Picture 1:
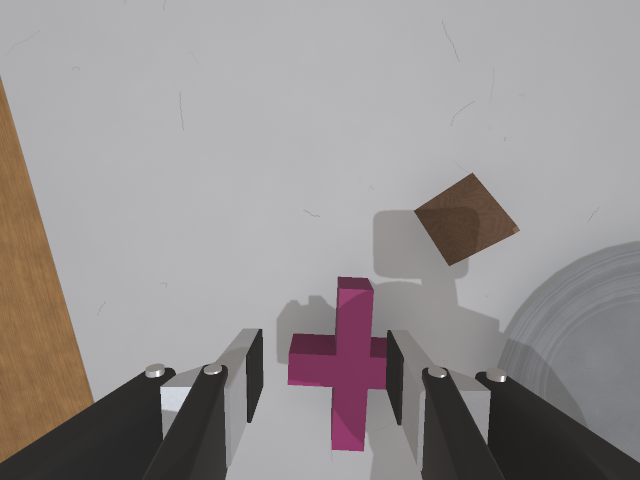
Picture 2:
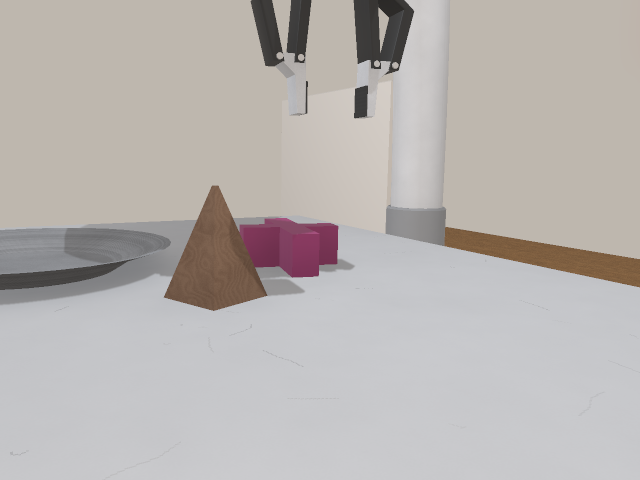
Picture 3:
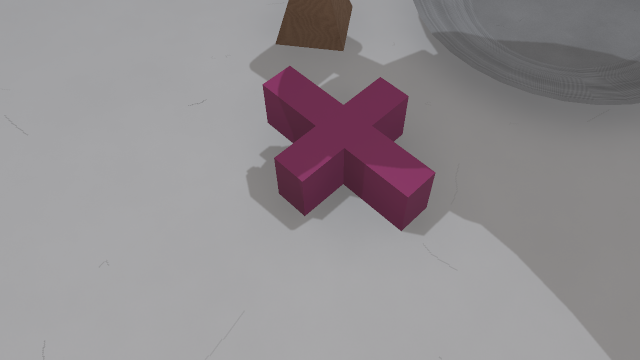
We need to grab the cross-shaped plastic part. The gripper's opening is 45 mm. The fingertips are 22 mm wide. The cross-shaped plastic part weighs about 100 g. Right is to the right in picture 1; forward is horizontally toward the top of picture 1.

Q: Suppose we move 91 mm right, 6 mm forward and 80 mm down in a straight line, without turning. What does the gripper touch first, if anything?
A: Nothing
